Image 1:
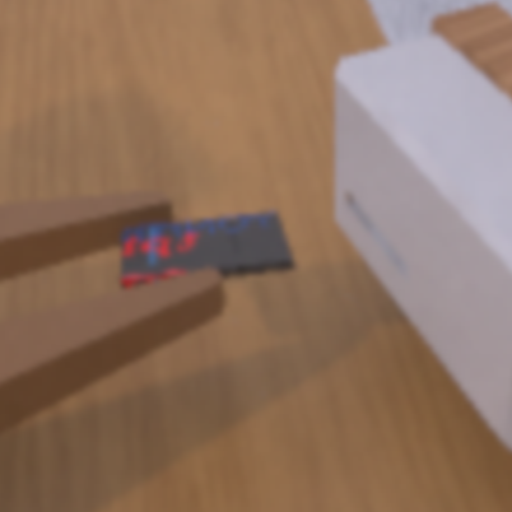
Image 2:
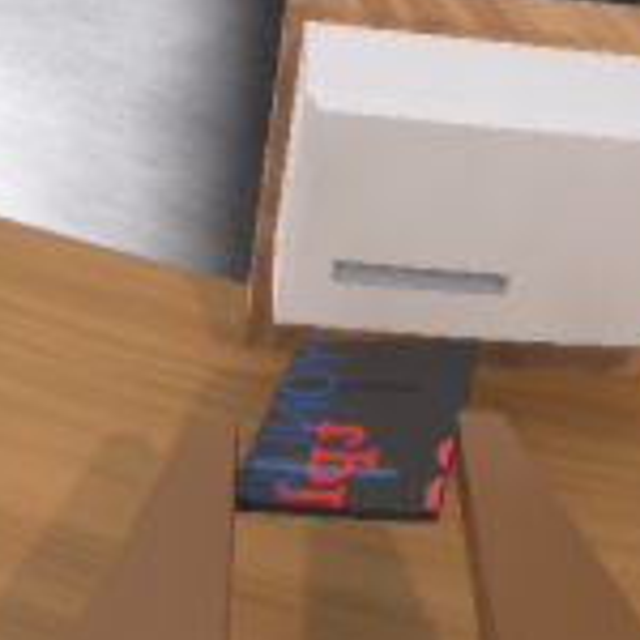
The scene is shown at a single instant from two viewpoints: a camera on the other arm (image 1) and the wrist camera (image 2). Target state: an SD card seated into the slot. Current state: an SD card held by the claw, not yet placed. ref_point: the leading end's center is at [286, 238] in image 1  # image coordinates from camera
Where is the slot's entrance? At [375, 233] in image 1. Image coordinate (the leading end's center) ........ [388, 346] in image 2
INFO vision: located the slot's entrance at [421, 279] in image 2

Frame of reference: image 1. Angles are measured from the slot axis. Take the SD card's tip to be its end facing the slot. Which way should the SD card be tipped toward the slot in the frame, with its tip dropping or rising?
rising

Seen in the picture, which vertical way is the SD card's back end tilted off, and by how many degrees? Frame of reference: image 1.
Up, 11°

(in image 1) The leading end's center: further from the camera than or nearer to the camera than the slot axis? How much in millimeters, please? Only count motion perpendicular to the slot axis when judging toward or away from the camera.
4 mm further

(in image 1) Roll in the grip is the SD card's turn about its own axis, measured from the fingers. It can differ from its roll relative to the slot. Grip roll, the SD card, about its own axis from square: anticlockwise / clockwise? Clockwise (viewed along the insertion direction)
anticlockwise

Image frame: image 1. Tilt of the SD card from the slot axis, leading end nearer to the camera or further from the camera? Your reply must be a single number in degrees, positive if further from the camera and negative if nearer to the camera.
-11

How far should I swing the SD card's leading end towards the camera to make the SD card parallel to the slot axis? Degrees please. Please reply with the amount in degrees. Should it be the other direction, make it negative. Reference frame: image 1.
-11

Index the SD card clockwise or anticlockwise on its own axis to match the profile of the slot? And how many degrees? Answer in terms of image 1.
17° clockwise
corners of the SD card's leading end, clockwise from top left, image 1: [278, 210], [294, 259], [295, 269], [278, 219]
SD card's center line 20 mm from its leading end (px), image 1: [183, 250]
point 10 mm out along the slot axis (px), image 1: [329, 247]
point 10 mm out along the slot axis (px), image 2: [427, 321]
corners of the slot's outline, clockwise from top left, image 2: [334, 260], [510, 275], [505, 295], [330, 281]
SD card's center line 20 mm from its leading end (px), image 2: [354, 444]
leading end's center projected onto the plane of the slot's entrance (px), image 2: [381, 274]
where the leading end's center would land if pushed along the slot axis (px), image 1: [361, 215]

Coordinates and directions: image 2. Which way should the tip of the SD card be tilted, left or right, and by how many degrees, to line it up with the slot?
Left, 15 degrees
